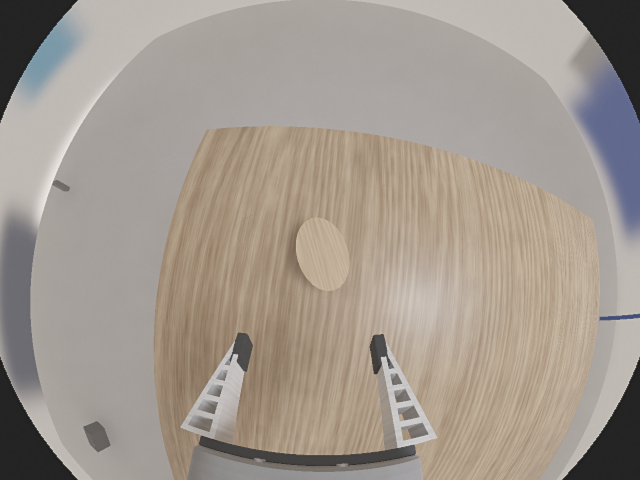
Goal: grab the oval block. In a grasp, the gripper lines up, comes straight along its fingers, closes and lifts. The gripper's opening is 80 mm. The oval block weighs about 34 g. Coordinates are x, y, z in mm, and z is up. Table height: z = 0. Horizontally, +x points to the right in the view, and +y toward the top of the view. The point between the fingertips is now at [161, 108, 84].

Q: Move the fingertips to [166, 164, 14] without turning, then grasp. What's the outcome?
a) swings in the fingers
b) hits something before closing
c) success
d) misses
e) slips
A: c
